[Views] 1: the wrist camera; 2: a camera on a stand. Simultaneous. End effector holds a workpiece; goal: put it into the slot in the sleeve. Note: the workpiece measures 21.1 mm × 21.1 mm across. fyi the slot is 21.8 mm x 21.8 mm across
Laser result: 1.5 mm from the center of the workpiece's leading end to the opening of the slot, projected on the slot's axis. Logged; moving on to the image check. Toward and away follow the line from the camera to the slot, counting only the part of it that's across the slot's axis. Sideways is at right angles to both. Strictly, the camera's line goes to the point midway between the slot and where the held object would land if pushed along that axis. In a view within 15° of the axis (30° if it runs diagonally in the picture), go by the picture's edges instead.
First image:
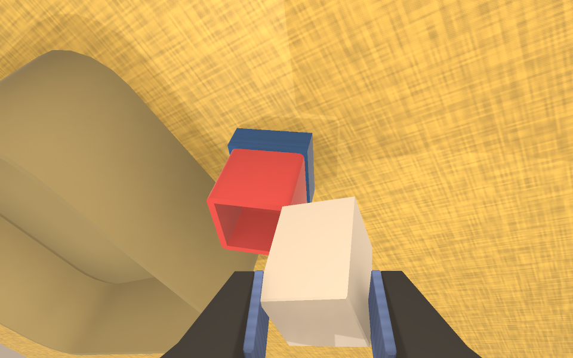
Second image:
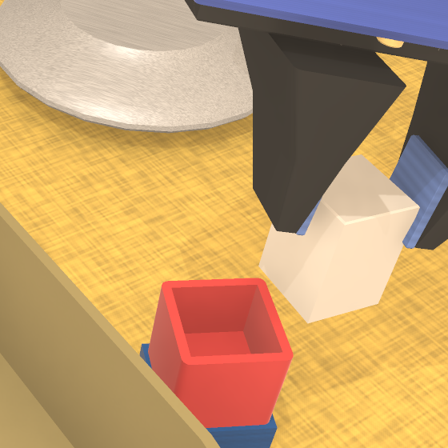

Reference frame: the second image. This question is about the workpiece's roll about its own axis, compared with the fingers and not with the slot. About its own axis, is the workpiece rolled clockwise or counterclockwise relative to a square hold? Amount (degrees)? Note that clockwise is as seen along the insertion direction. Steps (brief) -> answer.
Across its leading end, its midline runs from [293, 260] to [341, 313]
Square in the fingers, that would run from [304, 258] to [330, 315]
So it's rolled about 17° counterclockwise
Answer: Counterclockwise, 17°
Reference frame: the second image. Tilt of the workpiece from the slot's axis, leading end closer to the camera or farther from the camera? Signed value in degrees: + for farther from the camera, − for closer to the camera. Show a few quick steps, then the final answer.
Leading end at [317, 285]
30 mm back along its center line: [352, 189]
If it were straight, that would be at [351, 192]
The difference has a component of 4.3 px farther from the camera
At about 2.65 px/mm, that's 4.3 / 2.65 = 1.6 mm
Its rear end leans asin(1.6 / 30) = 3° that way, so its leading end points closer to the camera
Answer: -3
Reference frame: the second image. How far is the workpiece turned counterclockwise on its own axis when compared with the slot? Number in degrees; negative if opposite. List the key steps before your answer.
Across its leading end, its midline runs from [293, 260] to [341, 313]
Matched to the slot, that would run from [304, 258] to [330, 315]
So it's rolled about 17° counterclockwise
Answer: 17
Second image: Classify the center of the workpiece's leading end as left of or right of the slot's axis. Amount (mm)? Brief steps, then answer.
Leading end at [317, 285], slot at [225, 319]
Gap along the axis ≈ 1.5 mm
Pushed straight in, it lands at [315, 290]
Its miss has a component of 76.4 px right
Scale that way ≈ 4.24 px/mm
Offset = 76.4 / 4.24 = 18.0 mm
Answer: Right, 18.0 mm
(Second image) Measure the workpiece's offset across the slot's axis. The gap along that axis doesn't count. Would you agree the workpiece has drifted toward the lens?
No
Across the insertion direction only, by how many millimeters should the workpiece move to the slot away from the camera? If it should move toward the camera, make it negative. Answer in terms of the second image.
-19.3 mm
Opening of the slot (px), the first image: [252, 229]
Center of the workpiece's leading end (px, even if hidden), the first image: [328, 226]
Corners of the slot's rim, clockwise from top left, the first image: [213, 203], [281, 211], [287, 254], [227, 245]
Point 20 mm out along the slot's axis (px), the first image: [232, 283]
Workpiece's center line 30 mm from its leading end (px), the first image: [314, 322]
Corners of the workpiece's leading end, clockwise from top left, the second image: [260, 268], [325, 252], [375, 304], [307, 323]
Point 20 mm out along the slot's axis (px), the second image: [242, 258]
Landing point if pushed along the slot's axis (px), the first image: [329, 222]
